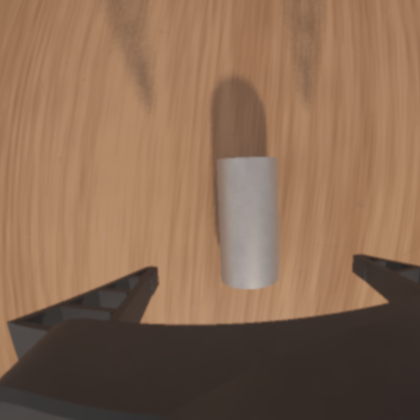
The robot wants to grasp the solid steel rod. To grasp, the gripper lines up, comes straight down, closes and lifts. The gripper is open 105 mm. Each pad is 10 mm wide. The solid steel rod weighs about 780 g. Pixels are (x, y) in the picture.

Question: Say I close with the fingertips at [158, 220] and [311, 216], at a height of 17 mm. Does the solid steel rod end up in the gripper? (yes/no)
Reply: yes
